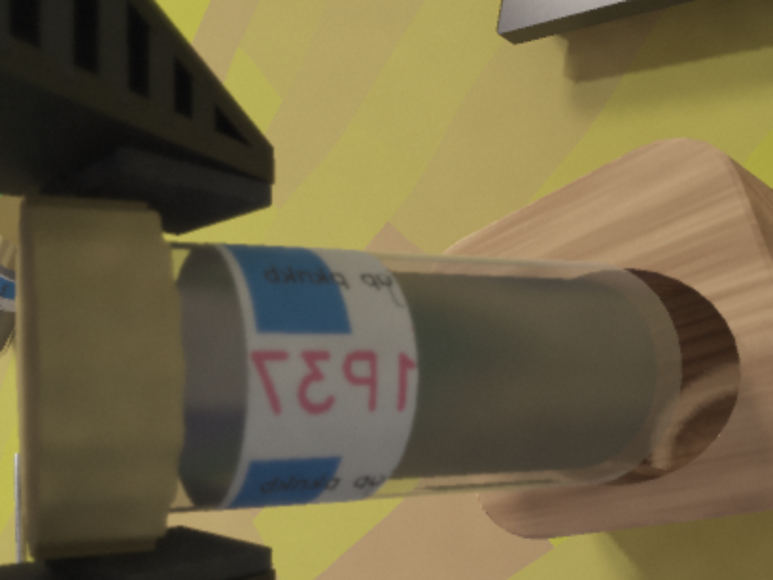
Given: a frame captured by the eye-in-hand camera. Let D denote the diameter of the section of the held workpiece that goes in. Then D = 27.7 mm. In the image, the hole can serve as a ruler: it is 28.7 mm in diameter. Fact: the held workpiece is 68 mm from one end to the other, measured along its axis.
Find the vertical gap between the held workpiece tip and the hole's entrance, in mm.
8 mm
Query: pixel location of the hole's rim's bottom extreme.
[590, 483]
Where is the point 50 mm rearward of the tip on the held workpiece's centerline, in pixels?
[200, 378]
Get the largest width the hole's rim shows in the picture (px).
244 px
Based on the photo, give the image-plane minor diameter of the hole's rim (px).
214 px
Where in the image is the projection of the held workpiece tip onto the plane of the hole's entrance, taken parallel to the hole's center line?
[603, 376]
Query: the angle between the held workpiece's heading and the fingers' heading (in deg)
21°
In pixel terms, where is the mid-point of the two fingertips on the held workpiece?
[224, 380]
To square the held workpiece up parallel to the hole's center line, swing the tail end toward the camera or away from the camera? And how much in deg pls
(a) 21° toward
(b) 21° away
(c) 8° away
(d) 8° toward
a
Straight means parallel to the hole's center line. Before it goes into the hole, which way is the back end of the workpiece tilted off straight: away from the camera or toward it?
The back end is tilted 21° away from the camera.
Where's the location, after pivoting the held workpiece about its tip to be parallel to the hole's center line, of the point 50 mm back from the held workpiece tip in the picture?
[310, 358]
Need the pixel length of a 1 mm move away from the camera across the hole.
8.3
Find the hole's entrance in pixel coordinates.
[603, 377]
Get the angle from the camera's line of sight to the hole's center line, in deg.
20°
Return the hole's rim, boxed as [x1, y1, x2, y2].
[498, 268, 739, 485]
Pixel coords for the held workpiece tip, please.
[577, 374]
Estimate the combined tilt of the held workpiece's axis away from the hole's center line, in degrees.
21°
